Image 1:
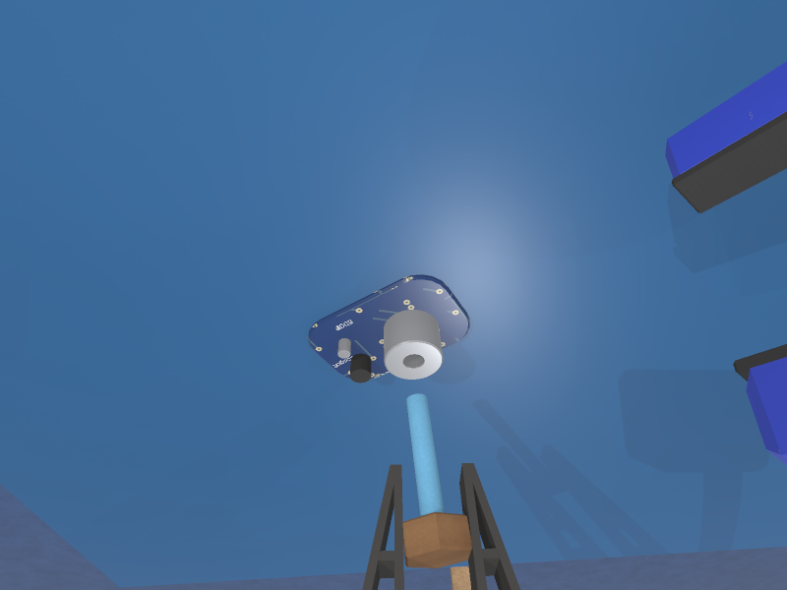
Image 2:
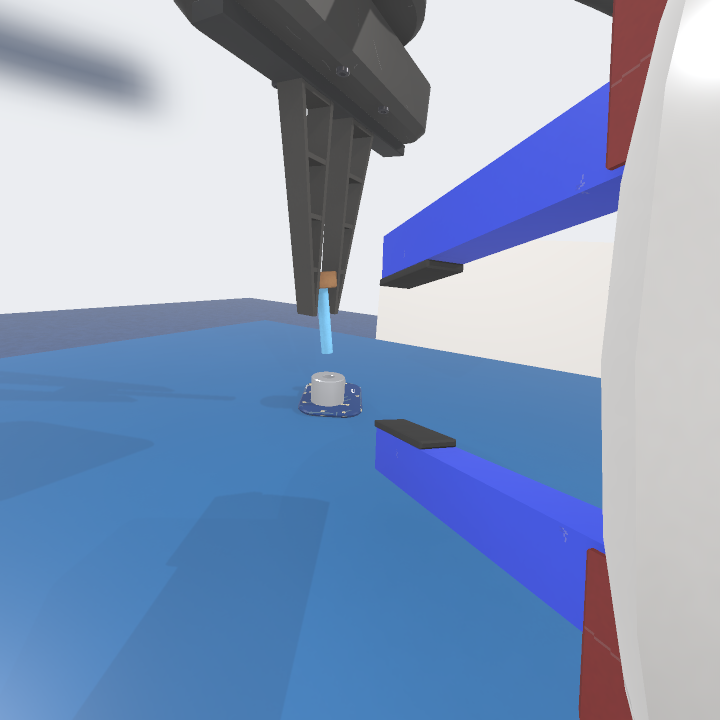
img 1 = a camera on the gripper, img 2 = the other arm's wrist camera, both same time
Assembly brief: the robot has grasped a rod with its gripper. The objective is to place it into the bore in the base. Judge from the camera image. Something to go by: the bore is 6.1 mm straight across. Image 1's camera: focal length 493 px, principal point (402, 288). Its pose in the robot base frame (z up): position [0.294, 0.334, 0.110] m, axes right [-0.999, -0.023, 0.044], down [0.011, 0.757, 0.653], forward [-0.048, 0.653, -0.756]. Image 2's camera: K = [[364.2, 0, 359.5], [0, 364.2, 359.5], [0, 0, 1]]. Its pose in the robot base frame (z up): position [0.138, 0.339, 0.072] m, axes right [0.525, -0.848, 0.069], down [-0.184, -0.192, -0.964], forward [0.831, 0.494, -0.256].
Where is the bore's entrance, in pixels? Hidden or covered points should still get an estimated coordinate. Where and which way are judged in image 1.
(413, 361)
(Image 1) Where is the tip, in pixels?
(416, 399)
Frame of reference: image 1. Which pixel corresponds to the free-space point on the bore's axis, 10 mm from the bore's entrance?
(416, 389)
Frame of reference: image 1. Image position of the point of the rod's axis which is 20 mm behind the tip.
(426, 470)
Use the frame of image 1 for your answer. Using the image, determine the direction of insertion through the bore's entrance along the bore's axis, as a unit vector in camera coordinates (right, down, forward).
[-0.04, -0.65, 0.76]
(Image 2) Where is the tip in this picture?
(327, 352)
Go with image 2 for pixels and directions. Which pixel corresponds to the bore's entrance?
(328, 376)
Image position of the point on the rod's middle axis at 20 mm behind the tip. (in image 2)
(324, 313)
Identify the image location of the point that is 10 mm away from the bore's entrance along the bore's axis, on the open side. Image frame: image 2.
(329, 357)
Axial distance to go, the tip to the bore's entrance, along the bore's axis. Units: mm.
12.3 mm
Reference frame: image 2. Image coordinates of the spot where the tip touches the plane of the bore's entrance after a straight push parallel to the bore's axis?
(326, 375)
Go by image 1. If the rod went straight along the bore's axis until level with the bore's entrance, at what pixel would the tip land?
(413, 364)
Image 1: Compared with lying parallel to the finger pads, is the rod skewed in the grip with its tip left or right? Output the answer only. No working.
Left
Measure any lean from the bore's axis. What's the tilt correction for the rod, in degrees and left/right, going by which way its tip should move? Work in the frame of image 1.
3° right
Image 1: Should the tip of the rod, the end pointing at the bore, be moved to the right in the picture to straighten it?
Yes
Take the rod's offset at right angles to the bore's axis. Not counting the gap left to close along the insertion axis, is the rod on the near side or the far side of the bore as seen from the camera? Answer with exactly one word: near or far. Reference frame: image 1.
far
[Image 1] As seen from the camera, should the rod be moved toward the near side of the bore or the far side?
near
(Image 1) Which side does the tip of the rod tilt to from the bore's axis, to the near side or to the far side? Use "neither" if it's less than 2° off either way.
Near side
